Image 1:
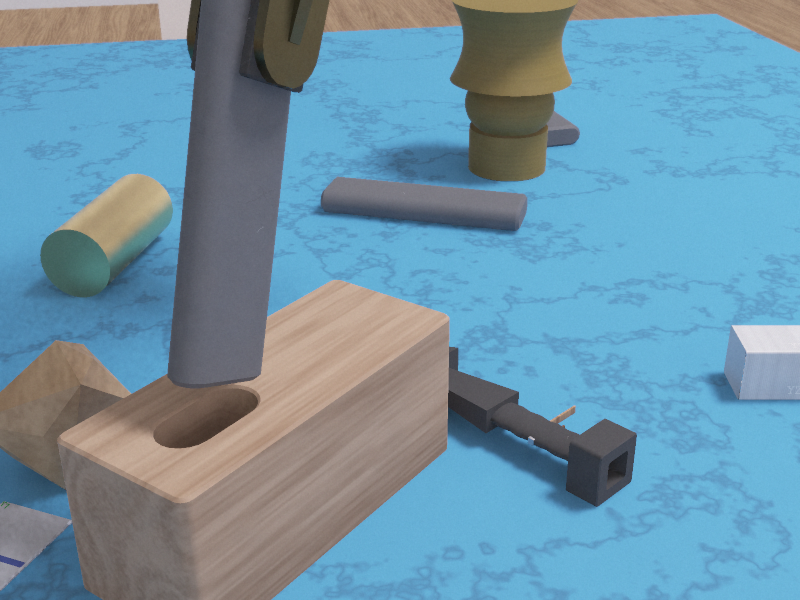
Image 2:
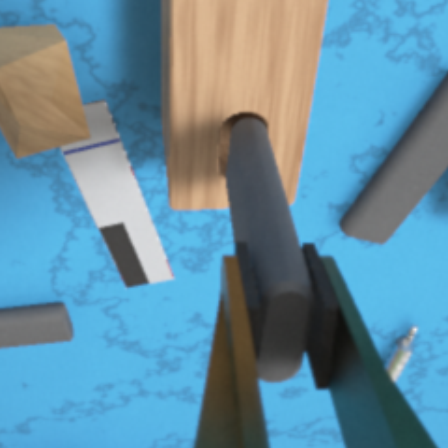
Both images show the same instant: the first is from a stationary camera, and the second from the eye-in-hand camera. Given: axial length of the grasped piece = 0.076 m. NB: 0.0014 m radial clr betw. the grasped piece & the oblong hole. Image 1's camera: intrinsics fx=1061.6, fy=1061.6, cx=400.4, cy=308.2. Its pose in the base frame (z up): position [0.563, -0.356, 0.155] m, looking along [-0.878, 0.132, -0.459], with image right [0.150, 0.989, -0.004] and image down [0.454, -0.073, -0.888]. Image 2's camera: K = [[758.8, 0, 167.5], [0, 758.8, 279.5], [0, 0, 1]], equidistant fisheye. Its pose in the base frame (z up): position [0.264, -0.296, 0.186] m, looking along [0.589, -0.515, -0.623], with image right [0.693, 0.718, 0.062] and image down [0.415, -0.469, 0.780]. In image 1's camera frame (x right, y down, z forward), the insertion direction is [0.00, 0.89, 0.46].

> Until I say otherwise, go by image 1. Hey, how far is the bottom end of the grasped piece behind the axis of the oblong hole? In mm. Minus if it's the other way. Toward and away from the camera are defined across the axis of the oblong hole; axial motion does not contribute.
2.4

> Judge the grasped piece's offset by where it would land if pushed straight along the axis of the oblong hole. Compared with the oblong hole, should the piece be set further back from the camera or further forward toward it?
Further forward

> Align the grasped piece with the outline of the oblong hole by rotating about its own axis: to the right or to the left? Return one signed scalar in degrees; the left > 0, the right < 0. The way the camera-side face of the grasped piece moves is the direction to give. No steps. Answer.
-4.1

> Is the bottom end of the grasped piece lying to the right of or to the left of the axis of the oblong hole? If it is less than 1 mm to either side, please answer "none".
right

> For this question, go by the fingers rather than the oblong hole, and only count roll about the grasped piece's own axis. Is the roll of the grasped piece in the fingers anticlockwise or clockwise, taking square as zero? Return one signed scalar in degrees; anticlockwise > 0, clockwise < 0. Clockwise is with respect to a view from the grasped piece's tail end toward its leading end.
-4.1

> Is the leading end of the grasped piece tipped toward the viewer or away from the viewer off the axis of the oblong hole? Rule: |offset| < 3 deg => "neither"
toward

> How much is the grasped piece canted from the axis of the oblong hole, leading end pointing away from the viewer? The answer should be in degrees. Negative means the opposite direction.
-15.5

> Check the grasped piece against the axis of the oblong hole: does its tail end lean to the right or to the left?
right

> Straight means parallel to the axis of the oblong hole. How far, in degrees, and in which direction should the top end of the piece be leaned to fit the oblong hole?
10.9° to the left
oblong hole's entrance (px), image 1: [206, 415]
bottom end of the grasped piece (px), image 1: [214, 380]
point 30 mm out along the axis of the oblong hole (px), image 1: [192, 280]
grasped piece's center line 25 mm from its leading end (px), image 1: [227, 257]
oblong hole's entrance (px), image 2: [242, 149]
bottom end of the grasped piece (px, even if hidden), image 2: [245, 156]
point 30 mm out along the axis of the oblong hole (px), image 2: [258, 233]
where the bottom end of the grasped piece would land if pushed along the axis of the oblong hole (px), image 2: [242, 139]
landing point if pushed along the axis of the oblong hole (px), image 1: [217, 407]

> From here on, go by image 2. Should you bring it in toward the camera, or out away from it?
Out away from it

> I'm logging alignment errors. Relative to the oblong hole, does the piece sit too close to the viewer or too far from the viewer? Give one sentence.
It sits too close to the viewer.
